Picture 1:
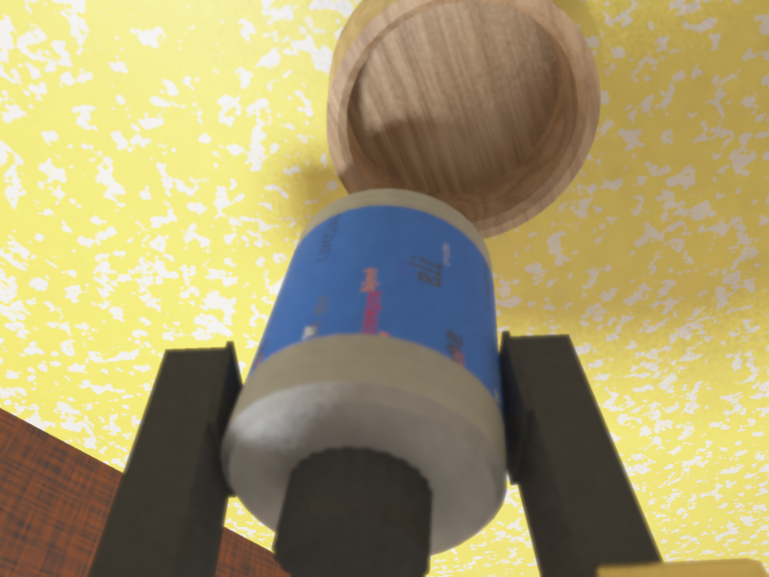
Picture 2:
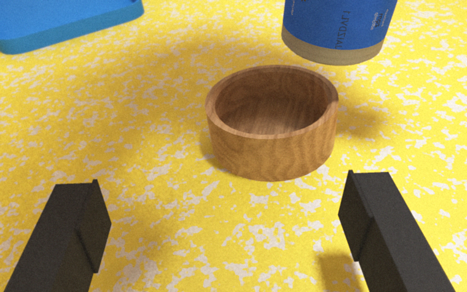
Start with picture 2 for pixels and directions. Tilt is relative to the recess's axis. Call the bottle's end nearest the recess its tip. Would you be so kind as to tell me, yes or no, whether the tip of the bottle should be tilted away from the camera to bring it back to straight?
No
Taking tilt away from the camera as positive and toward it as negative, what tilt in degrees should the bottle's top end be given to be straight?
+3°
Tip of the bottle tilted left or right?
Left
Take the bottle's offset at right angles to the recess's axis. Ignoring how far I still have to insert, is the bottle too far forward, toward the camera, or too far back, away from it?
It's too far back.
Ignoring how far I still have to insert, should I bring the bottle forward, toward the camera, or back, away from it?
I should bring it forward.
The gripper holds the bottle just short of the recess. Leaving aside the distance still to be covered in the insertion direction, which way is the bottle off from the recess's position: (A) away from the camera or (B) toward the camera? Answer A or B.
A
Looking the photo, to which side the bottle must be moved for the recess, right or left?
Left
